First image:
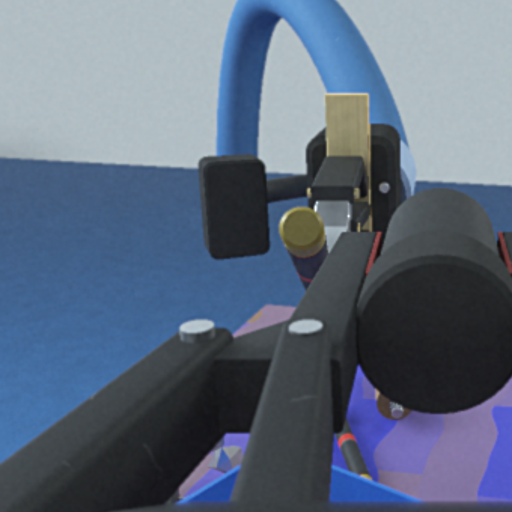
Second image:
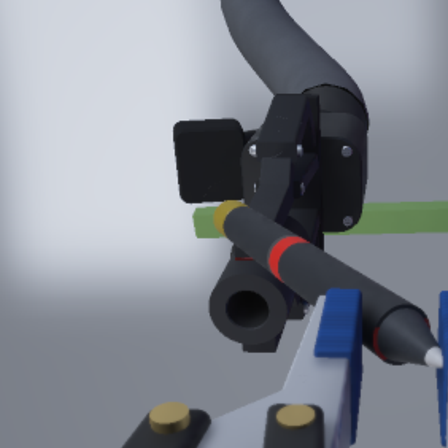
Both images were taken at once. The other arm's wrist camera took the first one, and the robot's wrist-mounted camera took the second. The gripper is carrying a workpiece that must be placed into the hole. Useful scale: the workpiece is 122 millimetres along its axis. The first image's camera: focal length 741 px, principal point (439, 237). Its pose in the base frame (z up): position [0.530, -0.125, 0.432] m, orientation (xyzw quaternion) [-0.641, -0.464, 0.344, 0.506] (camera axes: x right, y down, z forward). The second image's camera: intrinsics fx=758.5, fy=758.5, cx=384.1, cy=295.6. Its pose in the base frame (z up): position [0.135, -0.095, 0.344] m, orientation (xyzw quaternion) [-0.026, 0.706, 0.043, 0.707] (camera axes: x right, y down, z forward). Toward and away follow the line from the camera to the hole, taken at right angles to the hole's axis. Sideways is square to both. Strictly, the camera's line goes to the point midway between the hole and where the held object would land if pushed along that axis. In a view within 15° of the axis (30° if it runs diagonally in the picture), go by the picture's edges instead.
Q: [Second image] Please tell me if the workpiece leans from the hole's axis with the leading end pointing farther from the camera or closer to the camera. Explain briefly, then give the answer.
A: Leading end at (231, 217)
50 mm back along its center line: (288, 256)
If it were straight, that would be at (185, 291)
The difference has a component of 63.9 px closer to the camera
At about 3.88 px/mm, that's 63.9 / 3.88 = 16.5 mm
Its back end leans asin(16.5 / 50) = 19° that way, so its leading end points farther from the camera
Final answer: farther
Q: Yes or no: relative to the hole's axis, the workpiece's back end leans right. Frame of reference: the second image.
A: yes
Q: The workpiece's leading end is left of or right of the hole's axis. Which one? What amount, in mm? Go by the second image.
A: 16.8 mm left
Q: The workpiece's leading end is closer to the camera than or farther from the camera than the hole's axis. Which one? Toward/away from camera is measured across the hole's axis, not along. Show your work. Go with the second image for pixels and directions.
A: The second image: leading end at (231, 217), hole at (247, 310)
The first image: leading end at (301, 227), hole at (440, 240)
Let g be the gap along the axis, d the offset away from the second image's camera, and s the offset to the right in the second image
s ≈ -16.8 mm
In the second image it looks -22.8 mm out along the axis: 0.48 g + 0.87 d + 0.06 s = -22.8
In the first image it looks -33.5 mm across the axis (right is positive): 0.87 d + 0.49 s = -33.5
Solving: g = 7.2 mm, d = -29.0 mm
Final answer: closer
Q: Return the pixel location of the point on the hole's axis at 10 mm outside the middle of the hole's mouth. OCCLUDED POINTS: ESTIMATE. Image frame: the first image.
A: (440, 228)
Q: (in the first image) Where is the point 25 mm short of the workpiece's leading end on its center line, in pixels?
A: (307, 246)
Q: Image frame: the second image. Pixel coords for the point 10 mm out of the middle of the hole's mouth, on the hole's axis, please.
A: (241, 324)
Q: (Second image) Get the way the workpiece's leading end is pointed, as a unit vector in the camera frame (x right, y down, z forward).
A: [-0.44, -0.27, 0.86]
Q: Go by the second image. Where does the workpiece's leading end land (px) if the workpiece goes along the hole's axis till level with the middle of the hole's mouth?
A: (236, 209)
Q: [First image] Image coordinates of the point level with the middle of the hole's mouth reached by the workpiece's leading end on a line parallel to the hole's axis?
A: (295, 236)
